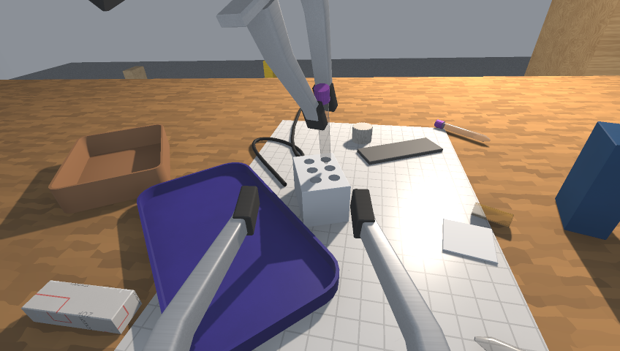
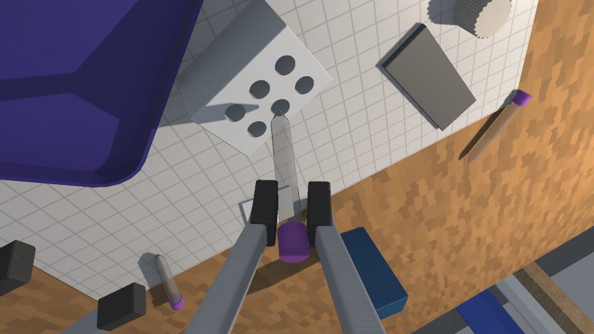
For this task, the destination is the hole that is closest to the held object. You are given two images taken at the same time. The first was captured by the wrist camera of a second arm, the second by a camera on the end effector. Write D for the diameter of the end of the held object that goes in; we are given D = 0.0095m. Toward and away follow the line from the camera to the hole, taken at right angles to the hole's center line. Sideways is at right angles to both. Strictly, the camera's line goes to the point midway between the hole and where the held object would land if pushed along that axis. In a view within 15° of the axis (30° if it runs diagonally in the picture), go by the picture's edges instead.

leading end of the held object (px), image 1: (326, 163)
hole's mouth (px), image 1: (329, 168)
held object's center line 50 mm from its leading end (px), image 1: (323, 122)
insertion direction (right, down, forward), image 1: [0.03, 0.84, 0.54]
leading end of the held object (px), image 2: (278, 112)
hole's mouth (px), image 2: (280, 107)
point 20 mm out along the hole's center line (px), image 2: (294, 129)
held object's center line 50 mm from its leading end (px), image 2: (287, 188)
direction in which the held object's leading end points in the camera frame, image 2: [-0.10, -0.75, 0.65]
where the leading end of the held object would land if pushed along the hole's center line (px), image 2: (274, 105)
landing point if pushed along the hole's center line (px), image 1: (326, 169)
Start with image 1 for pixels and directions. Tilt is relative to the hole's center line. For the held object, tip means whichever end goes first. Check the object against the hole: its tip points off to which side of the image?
Right
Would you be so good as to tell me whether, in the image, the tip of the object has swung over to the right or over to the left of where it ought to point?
It has swung 2° over to the right.
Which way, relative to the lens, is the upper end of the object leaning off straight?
Toward the lens
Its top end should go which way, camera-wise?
Away from the camera.
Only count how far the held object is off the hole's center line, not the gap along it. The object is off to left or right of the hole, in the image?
Left
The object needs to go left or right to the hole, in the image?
Right
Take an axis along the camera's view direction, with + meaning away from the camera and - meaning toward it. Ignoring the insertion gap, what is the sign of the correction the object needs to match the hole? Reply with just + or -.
+
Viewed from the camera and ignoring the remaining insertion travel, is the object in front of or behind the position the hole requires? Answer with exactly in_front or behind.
in_front
